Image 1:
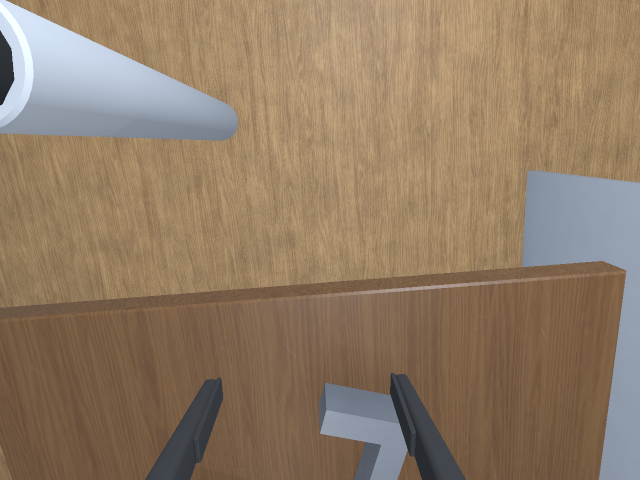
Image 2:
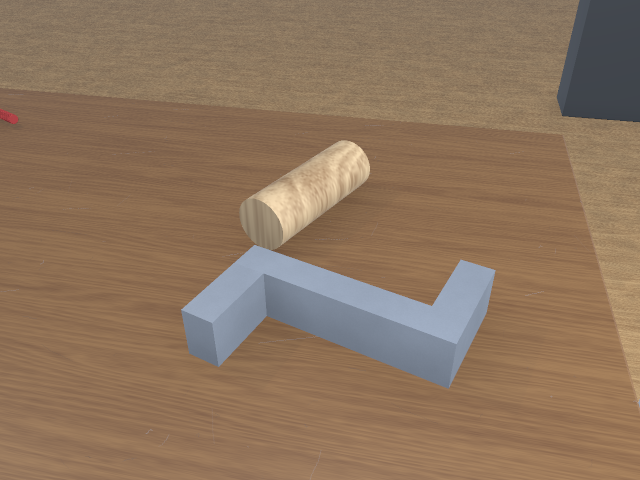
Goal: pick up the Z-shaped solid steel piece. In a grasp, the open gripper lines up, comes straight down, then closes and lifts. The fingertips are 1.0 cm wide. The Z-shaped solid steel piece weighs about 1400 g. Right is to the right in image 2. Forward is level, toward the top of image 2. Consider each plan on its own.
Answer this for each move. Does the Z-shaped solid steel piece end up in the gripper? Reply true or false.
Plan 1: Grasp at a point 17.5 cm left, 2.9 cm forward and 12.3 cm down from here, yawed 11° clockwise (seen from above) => false
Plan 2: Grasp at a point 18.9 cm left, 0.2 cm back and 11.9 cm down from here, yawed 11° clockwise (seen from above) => true
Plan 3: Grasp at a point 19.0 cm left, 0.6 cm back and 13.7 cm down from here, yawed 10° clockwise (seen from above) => true
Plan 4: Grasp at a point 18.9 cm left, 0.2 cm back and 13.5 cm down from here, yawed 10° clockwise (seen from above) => true
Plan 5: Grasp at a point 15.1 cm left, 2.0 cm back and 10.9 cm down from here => false
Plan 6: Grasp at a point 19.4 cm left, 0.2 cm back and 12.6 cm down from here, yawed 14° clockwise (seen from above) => true
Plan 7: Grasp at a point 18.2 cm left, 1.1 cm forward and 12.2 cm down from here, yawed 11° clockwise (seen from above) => true
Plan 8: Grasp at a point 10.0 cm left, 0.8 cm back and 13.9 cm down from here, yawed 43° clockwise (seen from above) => false
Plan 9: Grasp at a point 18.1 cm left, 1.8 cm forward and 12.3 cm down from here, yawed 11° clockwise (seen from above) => true
